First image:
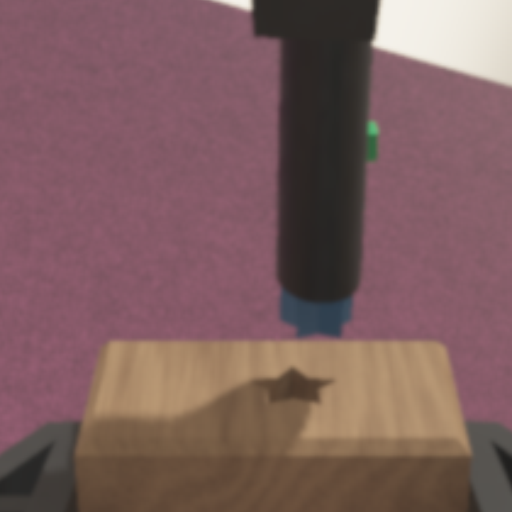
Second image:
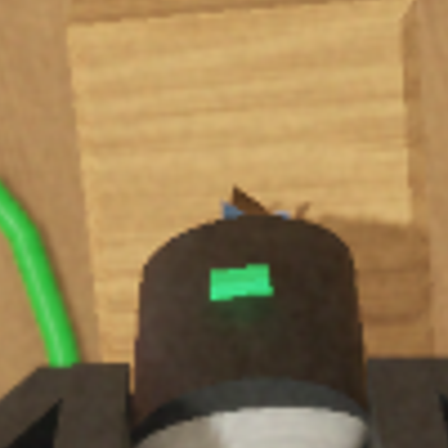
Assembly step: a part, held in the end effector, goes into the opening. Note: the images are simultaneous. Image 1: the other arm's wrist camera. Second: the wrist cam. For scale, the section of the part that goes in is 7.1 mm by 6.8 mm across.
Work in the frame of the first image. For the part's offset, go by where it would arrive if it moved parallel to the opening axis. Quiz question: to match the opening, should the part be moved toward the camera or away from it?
Toward it
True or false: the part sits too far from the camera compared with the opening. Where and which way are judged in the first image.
True
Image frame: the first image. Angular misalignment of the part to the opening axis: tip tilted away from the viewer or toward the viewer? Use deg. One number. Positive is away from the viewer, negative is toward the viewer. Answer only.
0
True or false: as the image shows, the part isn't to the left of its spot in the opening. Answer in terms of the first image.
True
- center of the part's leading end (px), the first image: (316, 326)
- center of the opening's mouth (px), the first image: (293, 386)
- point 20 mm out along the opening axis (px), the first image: (294, 190)
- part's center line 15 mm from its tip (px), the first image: (321, 176)
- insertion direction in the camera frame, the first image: [0.00, 0.86, 0.50]
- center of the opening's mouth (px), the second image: (259, 243)
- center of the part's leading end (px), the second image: (246, 246)
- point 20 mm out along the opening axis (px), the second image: (262, 358)
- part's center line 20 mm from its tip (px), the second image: (248, 360)
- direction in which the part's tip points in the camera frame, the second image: [0.04, -0.42, 0.90]
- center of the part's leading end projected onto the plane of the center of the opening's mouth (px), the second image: (245, 214)
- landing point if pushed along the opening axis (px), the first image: (315, 383)
